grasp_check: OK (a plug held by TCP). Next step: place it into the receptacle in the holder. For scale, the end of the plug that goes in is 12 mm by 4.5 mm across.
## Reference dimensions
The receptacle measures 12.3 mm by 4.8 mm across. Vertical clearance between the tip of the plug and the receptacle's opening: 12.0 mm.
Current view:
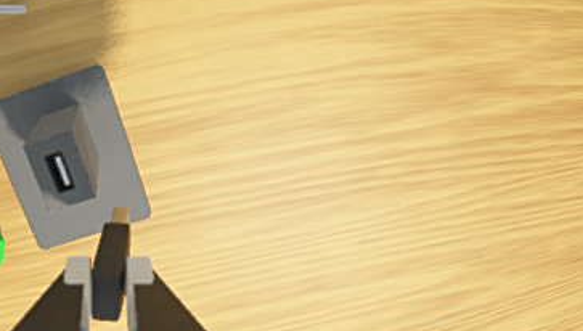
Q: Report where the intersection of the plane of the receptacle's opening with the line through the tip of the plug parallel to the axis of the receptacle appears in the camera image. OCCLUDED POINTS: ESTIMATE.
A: (120,210)

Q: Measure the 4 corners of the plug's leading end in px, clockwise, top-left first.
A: (114,206), (129,207), (128,242), (114,242)

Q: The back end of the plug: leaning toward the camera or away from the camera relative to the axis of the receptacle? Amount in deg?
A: away, 4°

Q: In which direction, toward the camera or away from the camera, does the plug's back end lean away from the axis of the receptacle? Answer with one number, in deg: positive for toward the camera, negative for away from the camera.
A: -4

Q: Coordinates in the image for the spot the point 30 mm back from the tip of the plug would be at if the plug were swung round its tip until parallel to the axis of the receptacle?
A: (124,272)

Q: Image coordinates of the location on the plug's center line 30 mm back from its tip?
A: (109,278)

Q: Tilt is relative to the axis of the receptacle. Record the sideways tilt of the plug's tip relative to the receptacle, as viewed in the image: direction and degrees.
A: Right, 6°

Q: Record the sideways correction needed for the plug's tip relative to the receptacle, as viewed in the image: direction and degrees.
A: Left, 6°

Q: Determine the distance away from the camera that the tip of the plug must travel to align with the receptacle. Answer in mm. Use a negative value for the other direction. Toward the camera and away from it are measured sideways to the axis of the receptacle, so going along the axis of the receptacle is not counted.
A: -11

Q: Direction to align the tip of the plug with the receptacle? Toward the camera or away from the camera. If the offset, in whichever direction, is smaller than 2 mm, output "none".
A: toward

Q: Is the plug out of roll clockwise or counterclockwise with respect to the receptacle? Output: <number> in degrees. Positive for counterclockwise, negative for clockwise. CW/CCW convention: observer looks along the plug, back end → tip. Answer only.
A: -18

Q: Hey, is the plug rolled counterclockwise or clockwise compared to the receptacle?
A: clockwise

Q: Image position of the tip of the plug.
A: (121,225)

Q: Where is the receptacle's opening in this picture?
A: (59,172)

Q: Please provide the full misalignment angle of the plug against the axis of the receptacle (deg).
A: 8°
